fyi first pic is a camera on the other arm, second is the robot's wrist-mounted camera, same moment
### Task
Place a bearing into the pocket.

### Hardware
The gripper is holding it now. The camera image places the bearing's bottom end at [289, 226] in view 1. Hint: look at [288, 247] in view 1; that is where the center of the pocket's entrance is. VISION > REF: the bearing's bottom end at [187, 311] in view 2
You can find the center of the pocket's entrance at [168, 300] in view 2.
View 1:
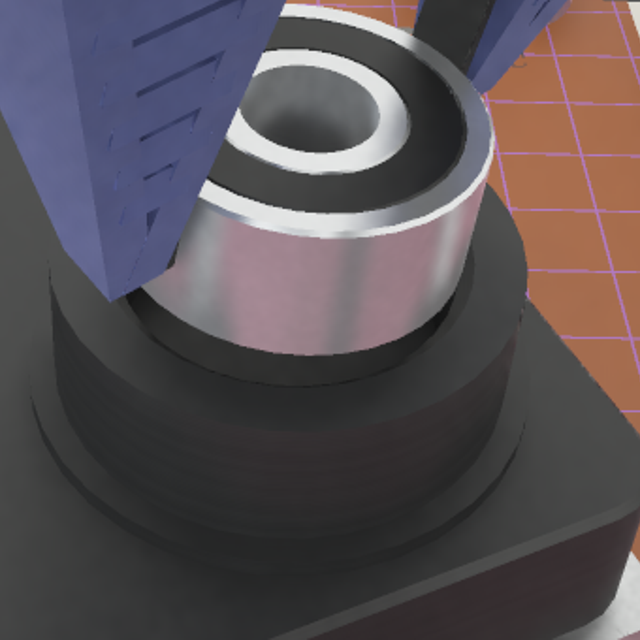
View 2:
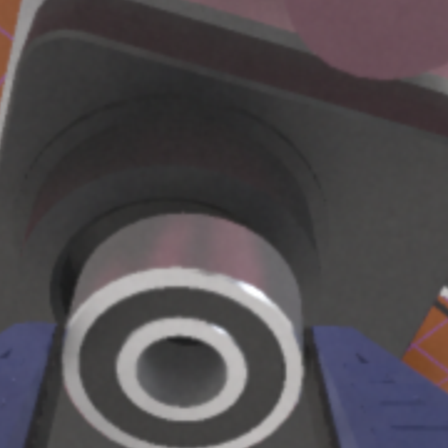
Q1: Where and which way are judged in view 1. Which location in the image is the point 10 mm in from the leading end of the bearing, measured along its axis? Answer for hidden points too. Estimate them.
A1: [308, 114]
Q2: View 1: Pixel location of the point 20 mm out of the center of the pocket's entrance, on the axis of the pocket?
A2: [305, 25]
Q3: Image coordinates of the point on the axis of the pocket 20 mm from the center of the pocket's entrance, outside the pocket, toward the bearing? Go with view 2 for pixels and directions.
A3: [164, 421]
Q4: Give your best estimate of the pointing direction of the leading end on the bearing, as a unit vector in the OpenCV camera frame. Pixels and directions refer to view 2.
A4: [0.07, -0.57, 0.82]
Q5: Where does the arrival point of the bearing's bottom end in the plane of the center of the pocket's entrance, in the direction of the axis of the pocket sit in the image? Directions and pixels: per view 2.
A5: [187, 285]
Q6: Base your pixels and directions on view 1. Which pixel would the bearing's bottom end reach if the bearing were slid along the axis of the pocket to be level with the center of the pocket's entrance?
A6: [285, 275]
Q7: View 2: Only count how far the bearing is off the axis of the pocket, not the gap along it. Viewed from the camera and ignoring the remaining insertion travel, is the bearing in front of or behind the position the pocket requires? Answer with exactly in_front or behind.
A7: in_front
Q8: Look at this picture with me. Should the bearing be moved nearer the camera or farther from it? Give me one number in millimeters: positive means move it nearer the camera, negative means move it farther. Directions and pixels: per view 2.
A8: -2 mm
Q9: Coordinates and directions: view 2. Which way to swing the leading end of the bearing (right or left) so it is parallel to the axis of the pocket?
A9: Left
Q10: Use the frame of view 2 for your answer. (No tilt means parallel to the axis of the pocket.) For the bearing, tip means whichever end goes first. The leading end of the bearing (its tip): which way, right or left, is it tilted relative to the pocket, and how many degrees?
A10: Right, 3°
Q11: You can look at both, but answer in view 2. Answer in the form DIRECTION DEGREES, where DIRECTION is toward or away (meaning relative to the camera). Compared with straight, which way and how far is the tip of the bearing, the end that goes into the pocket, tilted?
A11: away 2
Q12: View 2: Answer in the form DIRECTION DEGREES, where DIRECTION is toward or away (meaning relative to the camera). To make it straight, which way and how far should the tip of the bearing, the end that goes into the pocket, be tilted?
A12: toward 2
